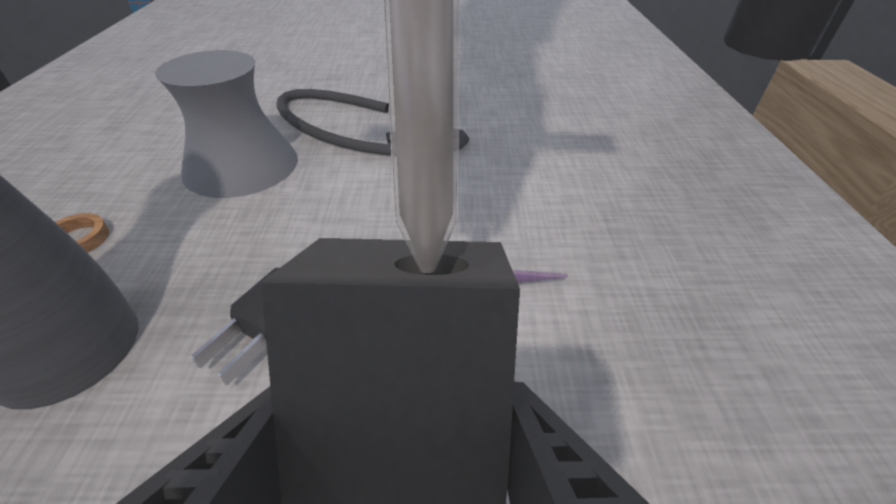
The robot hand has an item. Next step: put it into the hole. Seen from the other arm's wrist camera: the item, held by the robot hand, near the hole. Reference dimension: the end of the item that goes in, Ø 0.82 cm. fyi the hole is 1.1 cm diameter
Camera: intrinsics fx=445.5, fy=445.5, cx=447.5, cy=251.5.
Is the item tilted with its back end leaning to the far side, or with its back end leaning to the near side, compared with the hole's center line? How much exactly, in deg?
Near side, 8°
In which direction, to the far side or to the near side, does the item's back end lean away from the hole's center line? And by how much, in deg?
Near side, 8°
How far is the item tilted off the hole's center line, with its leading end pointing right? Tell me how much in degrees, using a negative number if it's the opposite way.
2
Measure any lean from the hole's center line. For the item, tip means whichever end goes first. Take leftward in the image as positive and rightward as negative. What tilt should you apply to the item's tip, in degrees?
2°
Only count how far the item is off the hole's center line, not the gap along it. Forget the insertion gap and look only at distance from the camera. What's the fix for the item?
Move it away from the camera.
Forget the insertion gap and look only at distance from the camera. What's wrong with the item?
Too close to the camera.
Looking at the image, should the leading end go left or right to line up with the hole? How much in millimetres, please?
Right, 0.6 mm
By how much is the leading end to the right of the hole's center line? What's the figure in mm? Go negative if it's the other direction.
-0.6
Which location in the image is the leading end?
(427, 269)
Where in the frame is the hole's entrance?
(431, 263)
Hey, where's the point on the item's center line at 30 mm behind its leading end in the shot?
(421, 26)
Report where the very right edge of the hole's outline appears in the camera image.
(468, 264)
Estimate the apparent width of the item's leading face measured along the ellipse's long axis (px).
15 px
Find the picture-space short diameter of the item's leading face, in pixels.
6 px
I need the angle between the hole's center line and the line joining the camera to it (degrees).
74°
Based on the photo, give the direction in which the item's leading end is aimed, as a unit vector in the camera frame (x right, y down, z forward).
[0.00, 0.92, 0.39]
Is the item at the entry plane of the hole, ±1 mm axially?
Yes
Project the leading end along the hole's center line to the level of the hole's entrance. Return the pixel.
(427, 272)
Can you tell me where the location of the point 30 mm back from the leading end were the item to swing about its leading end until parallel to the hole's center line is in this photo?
(429, 32)
